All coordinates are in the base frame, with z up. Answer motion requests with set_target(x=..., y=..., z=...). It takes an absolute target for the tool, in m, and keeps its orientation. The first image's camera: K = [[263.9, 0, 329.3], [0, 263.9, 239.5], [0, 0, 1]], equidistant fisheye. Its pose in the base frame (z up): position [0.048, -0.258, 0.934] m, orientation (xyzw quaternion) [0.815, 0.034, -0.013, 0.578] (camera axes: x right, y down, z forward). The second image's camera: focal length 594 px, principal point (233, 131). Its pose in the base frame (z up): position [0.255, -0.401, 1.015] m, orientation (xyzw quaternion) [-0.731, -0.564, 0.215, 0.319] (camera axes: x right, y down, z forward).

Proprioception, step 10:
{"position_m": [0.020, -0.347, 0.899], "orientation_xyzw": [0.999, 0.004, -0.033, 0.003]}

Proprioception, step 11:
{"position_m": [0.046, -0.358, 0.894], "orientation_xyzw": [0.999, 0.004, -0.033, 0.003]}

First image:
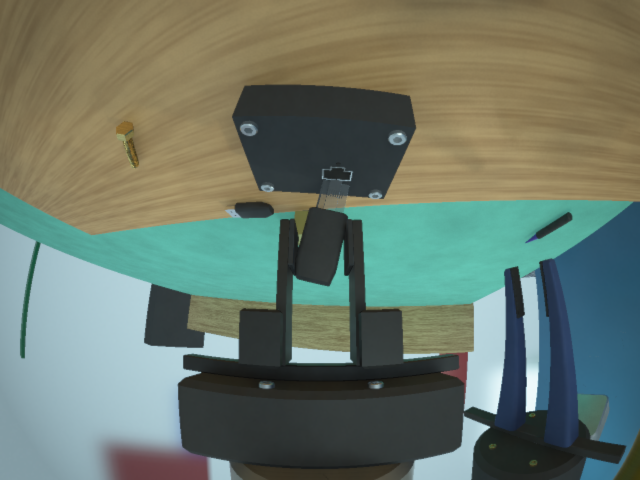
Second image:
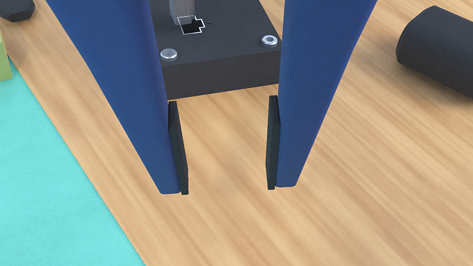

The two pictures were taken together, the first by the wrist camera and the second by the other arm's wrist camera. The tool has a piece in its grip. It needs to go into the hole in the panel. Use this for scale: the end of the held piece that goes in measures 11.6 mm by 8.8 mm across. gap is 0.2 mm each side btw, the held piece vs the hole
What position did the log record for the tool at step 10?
[0.020, -0.347, 0.899]
